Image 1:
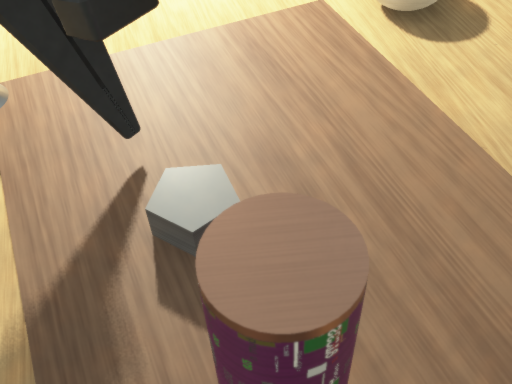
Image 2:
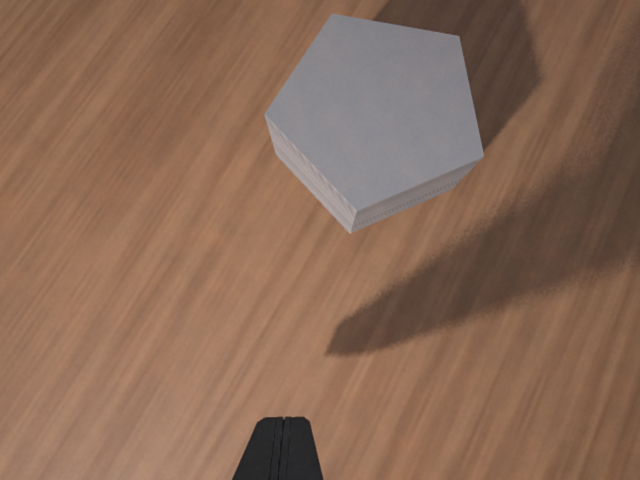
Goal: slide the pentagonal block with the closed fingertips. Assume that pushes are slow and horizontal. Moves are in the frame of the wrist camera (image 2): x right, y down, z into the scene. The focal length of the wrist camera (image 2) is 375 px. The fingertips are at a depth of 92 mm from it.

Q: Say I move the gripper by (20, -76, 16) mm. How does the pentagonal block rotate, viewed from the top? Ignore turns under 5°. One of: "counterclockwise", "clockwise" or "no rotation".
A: no rotation
